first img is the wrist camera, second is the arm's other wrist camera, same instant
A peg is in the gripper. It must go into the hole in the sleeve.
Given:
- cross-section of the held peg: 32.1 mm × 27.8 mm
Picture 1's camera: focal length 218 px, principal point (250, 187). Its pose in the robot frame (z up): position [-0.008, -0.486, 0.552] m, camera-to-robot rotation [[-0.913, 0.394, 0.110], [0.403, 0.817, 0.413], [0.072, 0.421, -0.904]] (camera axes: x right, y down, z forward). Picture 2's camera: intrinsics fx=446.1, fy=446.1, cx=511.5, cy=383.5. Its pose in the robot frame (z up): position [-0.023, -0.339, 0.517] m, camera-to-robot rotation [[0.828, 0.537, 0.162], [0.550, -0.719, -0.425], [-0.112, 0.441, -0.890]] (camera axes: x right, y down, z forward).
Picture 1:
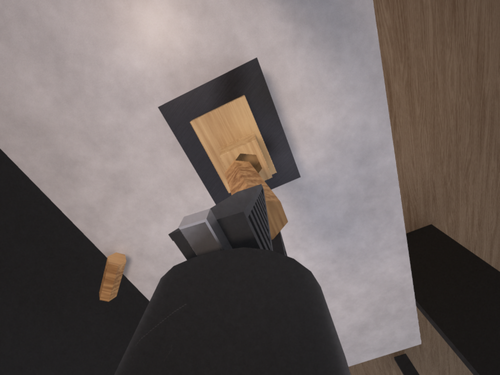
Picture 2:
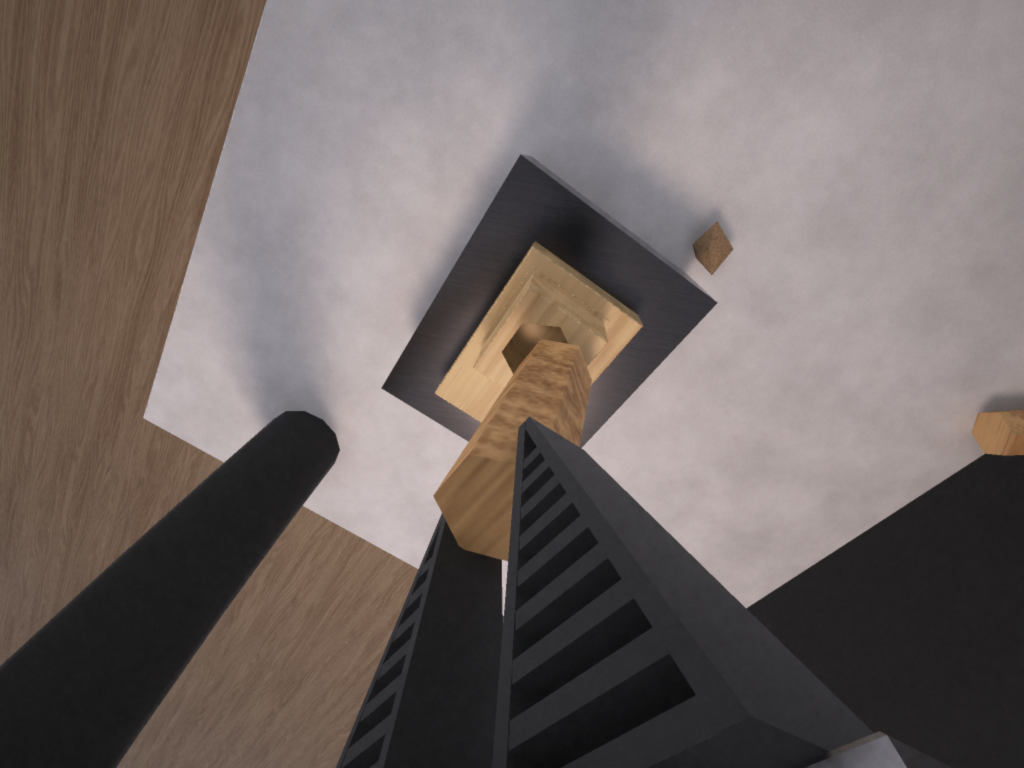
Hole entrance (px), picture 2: (538, 355)
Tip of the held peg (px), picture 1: (239, 174)
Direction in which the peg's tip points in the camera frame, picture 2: [0.23, -0.36, 0.91]
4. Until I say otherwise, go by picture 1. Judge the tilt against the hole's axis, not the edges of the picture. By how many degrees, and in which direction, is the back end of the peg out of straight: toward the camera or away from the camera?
2.4°, toward the camera
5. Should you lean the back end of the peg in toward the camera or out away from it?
away
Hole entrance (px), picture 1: (246, 167)
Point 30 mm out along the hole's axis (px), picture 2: (533, 385)
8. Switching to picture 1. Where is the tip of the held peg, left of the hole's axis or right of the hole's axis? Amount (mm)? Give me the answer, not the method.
Left, 8 mm
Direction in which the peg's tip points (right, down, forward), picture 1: [-0.20, -0.36, 0.91]
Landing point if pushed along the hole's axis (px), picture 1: (239, 171)
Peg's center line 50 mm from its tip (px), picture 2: (533, 423)
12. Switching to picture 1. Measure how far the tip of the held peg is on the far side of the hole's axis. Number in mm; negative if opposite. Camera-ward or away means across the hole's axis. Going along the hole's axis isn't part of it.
4
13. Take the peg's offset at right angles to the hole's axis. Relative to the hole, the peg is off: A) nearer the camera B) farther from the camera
B
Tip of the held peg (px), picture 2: (555, 372)
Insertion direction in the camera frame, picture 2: [0.11, -0.44, 0.89]
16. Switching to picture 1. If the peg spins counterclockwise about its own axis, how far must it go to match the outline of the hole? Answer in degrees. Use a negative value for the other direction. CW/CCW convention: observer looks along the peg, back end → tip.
2.5
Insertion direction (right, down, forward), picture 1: [-0.07, -0.42, 0.90]
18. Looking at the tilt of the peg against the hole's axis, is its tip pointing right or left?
Left
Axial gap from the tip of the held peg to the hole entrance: 8 mm
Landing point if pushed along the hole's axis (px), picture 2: (555, 365)
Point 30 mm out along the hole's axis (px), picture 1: (248, 177)
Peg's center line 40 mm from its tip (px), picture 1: (247, 188)
